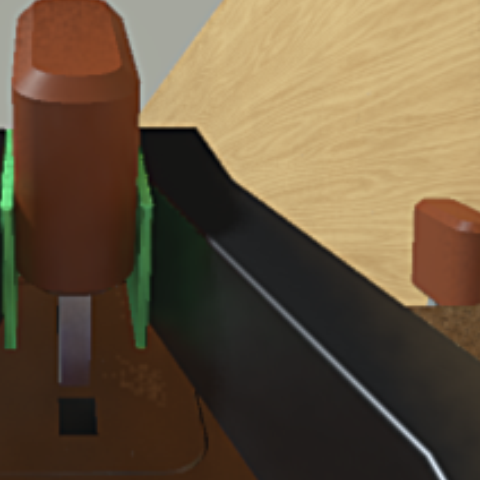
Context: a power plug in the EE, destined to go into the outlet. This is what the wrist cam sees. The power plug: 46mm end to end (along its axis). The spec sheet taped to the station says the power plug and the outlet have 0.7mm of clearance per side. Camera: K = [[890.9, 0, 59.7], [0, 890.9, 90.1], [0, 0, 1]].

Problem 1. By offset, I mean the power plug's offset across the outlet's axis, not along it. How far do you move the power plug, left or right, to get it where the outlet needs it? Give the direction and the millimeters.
0.6 mm right
